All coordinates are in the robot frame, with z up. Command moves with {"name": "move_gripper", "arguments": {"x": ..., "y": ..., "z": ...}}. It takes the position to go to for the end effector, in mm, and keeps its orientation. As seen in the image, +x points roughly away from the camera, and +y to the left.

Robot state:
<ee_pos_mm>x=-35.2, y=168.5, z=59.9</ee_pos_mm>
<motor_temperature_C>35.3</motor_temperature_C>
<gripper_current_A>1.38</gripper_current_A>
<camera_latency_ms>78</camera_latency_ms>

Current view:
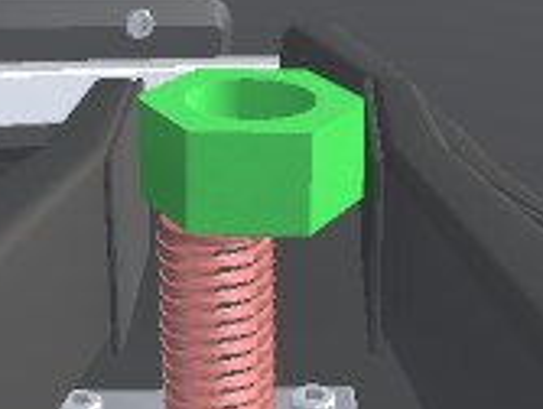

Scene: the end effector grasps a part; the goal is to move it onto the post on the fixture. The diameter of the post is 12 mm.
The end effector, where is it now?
x=-35.2, y=168.5, z=59.9
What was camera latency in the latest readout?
78 ms
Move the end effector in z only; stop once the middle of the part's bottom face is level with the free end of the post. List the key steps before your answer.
Now at x=-35.2, y=168.5, z=59.9
Move by x=0.0, y=0.0, z=-3.3
x: -35.2 + 0.0 = -35.2
y: 168.5 + 0.0 = 168.5
z: 59.9 - 3.3 = 56.6
Answer: {"name": "move_gripper", "arguments": {"x": -35.2, "y": 168.5, "z": 56.6}}
